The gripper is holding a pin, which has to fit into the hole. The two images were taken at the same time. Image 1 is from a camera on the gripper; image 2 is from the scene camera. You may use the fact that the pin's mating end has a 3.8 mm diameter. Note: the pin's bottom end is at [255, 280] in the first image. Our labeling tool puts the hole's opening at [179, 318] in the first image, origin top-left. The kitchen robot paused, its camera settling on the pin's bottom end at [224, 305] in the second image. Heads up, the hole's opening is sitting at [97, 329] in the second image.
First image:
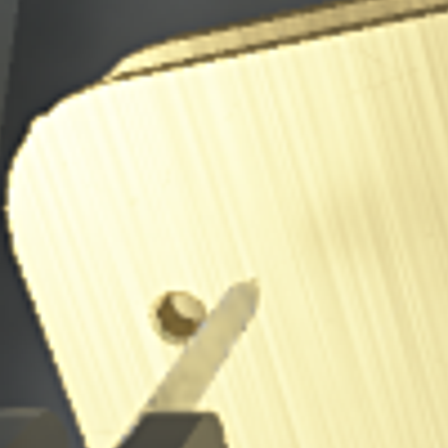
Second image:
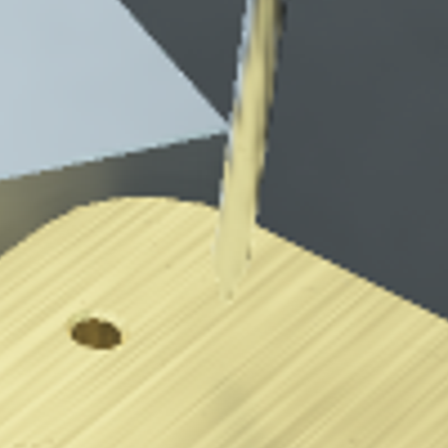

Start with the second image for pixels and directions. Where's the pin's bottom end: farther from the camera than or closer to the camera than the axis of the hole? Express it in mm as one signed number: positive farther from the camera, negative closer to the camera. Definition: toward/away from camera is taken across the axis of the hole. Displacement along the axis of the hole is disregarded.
-2
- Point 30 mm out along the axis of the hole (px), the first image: [88, 438]
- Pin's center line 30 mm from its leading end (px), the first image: [173, 401]
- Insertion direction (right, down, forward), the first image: [0.00, -0.34, 0.94]
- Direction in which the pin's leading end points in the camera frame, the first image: [0.01, -0.34, 0.94]
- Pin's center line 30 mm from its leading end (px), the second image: [258, 66]
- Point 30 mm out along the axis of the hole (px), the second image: [125, 97]
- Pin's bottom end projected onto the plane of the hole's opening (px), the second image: [216, 357]
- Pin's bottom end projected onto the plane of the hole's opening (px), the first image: [270, 258]
